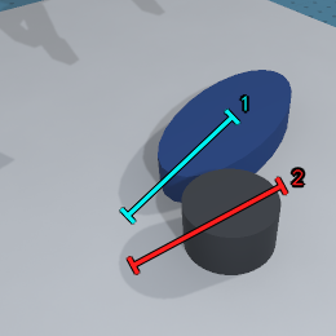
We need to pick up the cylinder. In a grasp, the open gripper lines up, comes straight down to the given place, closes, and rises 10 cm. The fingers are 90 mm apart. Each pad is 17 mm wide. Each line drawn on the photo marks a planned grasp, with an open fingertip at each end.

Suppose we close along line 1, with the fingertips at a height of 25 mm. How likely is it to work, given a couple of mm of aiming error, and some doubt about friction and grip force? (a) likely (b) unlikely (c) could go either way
b
